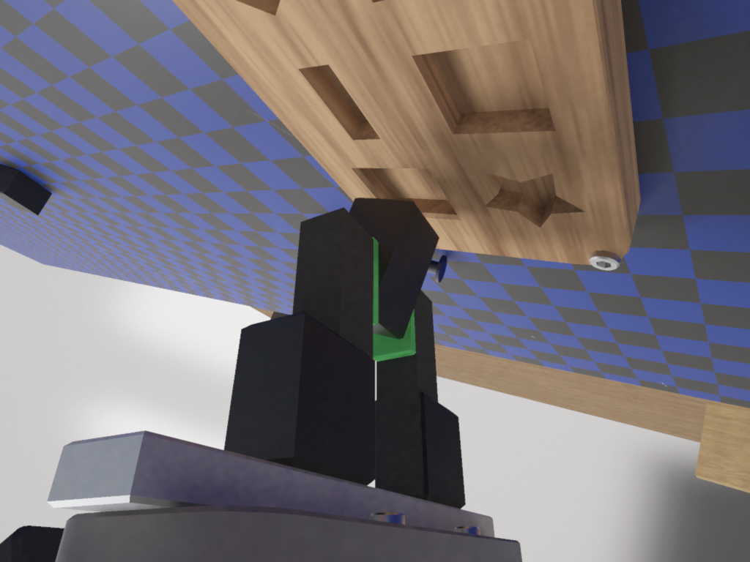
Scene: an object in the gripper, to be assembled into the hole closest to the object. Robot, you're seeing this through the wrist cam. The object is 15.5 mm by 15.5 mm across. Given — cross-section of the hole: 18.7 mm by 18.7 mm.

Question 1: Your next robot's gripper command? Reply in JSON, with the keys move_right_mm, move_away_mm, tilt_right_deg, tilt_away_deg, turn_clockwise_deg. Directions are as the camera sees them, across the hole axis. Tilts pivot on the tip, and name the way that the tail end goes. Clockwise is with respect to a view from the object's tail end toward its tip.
{"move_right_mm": 0.0, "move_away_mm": 0.0, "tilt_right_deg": 0, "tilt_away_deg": 0, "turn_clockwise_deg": 0}
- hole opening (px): [407, 194]
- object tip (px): [398, 215]
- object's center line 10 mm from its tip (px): [383, 253]
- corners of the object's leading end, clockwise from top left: [359, 197], [412, 200], [437, 233], [387, 229]
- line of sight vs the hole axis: 63°
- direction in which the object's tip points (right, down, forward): [0.35, -0.89, 0.29]
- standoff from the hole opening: 0.59 cm
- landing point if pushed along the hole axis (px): [407, 194]
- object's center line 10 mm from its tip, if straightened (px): [384, 253]
